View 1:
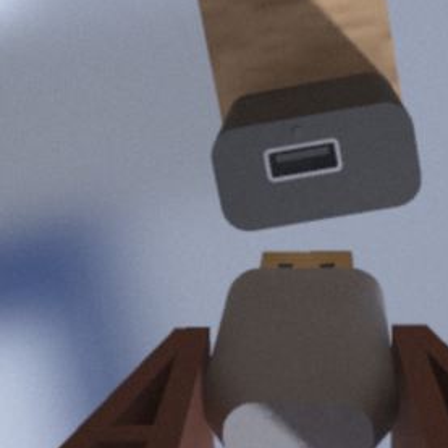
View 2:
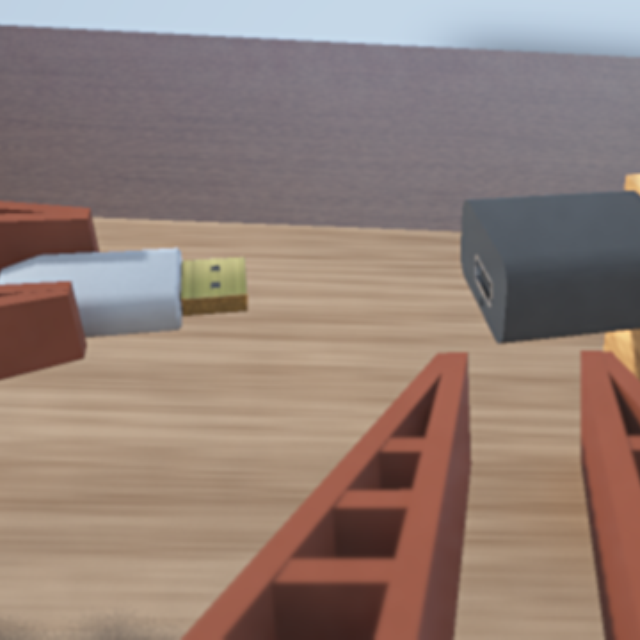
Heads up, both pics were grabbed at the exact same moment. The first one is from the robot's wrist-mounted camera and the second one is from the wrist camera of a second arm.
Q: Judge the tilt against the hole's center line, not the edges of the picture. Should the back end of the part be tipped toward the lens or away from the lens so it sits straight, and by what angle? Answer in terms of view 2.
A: Away from the lens, 2°
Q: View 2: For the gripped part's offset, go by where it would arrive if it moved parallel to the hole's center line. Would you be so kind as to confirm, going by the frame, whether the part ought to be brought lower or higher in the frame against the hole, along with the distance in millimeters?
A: Lower, 3.2 mm
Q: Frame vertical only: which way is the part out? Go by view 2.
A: Toward the top
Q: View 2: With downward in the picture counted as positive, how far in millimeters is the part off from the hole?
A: -3.2 mm
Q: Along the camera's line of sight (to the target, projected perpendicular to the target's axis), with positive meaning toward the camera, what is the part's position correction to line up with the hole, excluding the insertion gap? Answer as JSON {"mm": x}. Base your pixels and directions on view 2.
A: {"mm": -1.8}
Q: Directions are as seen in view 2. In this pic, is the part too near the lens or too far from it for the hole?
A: Too near
